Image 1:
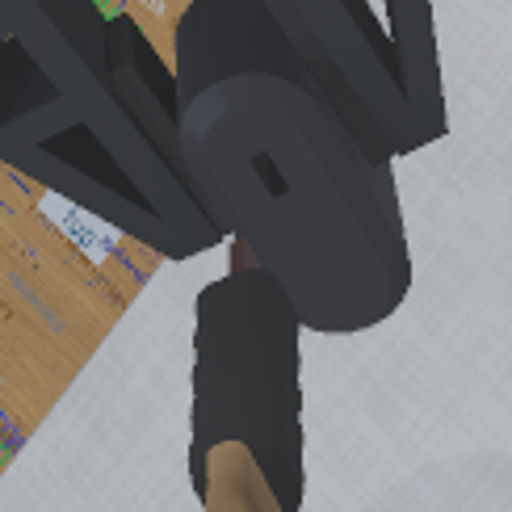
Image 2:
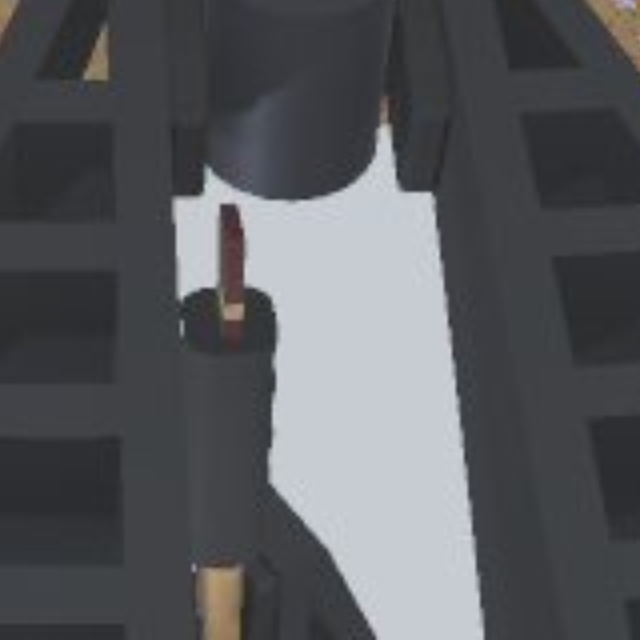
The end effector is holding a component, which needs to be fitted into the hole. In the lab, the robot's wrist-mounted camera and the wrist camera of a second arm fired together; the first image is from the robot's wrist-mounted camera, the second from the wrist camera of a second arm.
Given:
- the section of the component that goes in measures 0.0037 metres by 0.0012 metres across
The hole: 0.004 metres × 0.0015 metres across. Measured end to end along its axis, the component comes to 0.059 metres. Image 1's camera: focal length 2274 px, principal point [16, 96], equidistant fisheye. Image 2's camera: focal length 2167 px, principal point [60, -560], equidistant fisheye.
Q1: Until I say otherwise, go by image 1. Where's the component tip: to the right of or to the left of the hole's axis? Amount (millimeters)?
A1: Left, 2.2 mm
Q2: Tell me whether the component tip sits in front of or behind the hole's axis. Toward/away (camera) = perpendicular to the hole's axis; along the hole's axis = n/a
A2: Behind
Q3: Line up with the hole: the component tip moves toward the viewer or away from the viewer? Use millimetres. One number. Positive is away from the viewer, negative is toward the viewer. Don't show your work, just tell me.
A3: -1.2
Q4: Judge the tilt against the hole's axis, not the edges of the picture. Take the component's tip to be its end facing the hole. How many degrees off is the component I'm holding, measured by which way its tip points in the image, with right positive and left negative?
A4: 2.2°
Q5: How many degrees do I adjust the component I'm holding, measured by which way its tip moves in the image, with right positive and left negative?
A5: -2.2°
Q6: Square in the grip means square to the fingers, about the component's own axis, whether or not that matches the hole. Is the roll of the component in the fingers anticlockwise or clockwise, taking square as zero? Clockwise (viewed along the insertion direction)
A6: Anticlockwise
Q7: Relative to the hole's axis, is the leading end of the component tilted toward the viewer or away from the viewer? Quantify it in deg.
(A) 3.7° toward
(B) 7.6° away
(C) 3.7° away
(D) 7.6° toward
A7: B
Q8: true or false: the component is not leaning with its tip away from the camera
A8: false
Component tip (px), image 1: [247, 259]
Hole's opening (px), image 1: [269, 174]
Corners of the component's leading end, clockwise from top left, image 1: [228, 241], [244, 234], [266, 277], [251, 283]
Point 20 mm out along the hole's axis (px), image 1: [286, 337]
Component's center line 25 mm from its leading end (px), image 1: [246, 447]
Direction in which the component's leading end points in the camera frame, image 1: [0.09, -0.39, 0.91]
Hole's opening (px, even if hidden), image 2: [280, 126]
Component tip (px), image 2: [232, 221]
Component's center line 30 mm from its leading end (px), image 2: [220, 538]
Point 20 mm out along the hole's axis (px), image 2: [261, 336]
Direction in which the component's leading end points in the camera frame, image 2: [-0.02, -0.95, -0.32]
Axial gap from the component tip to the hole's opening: 8.8 mm
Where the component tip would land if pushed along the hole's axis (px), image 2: [239, 123]
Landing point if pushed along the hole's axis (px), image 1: [241, 191]
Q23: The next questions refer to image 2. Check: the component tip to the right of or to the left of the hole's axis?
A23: Left
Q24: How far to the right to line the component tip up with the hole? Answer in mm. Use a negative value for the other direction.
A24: 2.5
